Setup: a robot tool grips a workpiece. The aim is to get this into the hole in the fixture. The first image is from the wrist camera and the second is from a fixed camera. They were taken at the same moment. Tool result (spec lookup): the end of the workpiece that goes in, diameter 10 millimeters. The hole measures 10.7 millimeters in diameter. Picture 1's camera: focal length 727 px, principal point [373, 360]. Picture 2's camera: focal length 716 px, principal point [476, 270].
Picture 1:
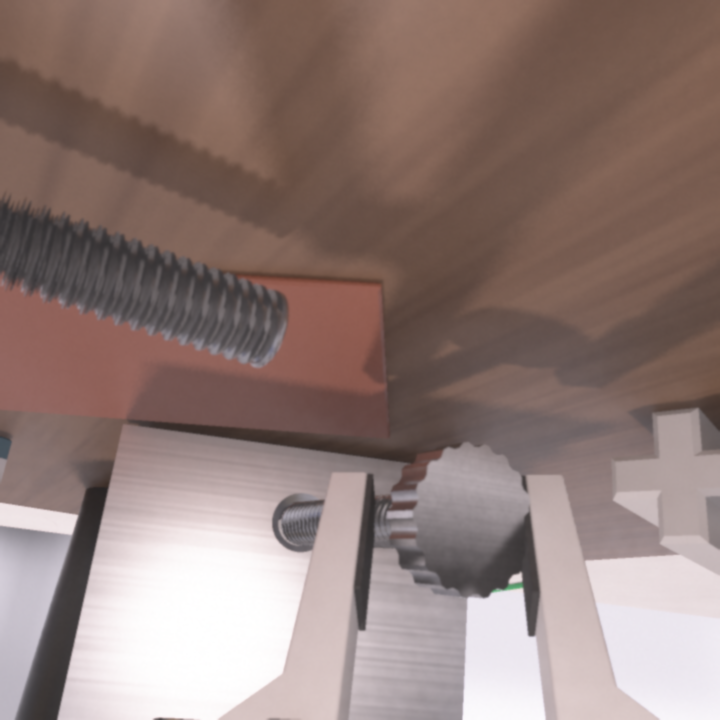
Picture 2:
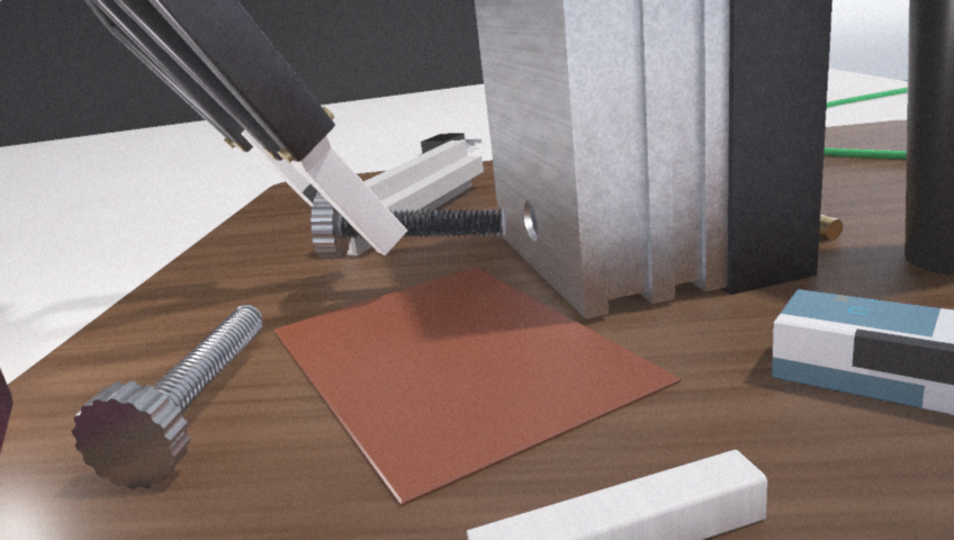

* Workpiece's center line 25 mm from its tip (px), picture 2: [432, 223]
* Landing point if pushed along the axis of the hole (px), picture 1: [295, 528]

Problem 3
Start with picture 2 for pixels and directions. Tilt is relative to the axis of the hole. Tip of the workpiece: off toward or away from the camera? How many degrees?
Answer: Toward, 17.6°

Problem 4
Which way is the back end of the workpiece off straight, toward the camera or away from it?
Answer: Away from the camera, by 17.6°.
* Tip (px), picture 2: [504, 222]
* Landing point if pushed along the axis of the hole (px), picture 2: [531, 217]
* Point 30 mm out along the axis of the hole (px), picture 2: [446, 237]
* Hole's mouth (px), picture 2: [530, 220]
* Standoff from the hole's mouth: 10 mm
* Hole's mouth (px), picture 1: [301, 522]

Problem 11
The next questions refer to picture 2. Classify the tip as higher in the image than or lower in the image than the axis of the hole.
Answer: Higher

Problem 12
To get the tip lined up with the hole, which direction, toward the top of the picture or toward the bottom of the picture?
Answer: Down
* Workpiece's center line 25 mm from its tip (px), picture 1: [353, 522]
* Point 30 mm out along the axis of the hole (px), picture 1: [318, 502]
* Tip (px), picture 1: [299, 523]

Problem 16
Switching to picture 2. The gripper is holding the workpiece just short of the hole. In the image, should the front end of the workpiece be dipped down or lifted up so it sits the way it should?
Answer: up

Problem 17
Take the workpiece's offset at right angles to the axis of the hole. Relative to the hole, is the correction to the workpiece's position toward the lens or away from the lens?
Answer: Away from the lens

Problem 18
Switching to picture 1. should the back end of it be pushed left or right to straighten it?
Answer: left

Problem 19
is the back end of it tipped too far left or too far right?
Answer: right
